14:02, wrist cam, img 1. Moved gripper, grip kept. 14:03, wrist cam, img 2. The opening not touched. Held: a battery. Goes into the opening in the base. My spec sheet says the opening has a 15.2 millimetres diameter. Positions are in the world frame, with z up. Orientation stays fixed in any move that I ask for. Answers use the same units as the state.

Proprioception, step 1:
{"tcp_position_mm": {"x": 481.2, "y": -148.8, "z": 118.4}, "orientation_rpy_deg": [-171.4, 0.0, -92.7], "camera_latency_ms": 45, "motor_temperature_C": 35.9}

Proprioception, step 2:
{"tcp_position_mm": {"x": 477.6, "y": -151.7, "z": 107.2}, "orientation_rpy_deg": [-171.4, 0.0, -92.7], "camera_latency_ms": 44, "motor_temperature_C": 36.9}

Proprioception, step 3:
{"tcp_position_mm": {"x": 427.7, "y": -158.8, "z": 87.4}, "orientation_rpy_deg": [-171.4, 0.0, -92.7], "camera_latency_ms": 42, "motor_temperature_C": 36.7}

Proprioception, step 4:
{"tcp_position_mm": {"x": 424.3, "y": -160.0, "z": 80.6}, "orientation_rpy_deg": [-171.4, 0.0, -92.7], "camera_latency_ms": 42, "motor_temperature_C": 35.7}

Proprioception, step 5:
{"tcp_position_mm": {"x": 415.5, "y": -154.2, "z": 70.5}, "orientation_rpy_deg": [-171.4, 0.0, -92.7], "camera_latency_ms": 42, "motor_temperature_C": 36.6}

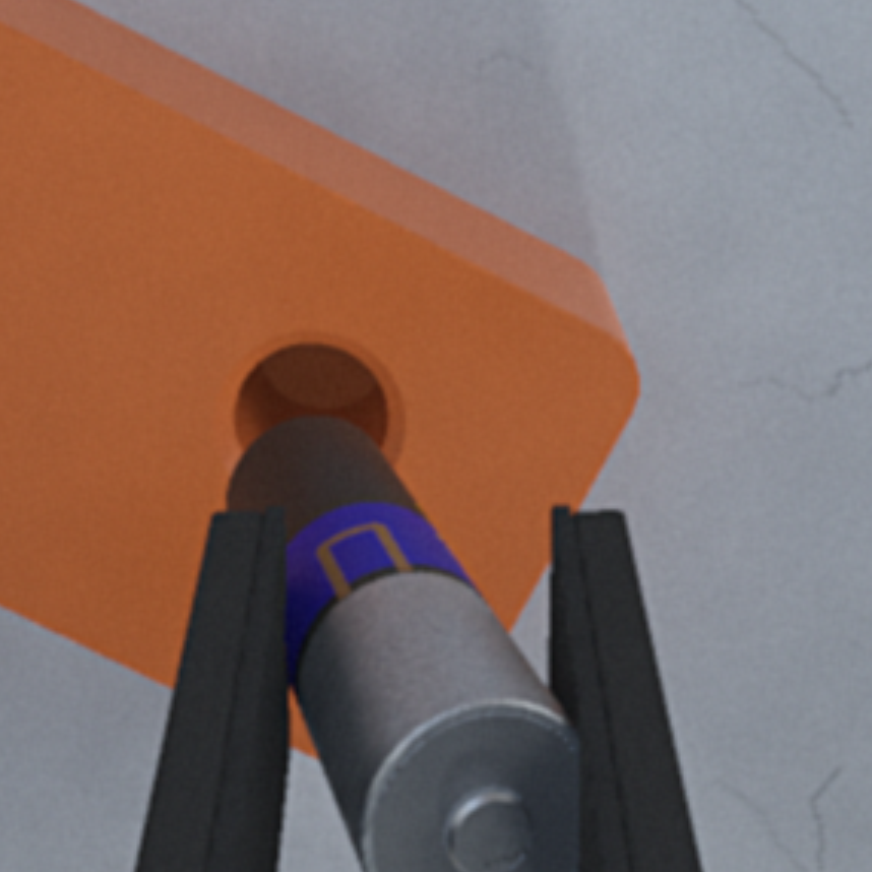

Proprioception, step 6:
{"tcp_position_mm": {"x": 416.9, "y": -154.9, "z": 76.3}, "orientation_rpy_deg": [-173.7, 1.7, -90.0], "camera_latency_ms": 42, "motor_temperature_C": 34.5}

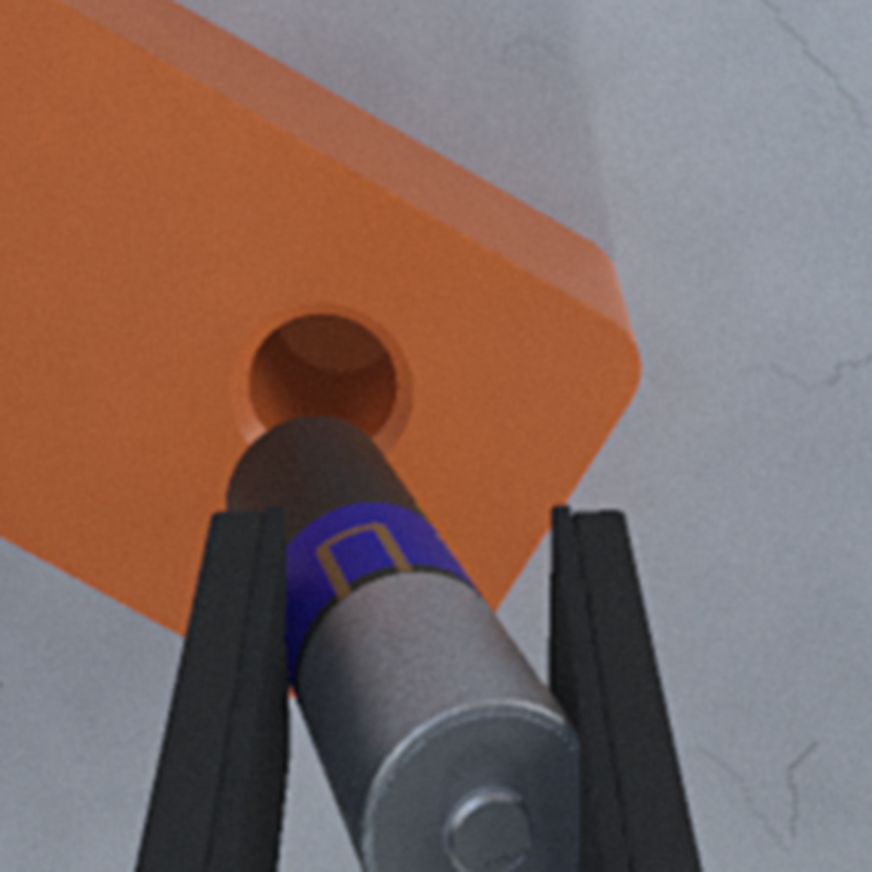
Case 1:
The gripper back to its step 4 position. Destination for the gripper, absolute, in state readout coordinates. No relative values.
{"x": 424.3, "y": -160.0, "z": 80.6}
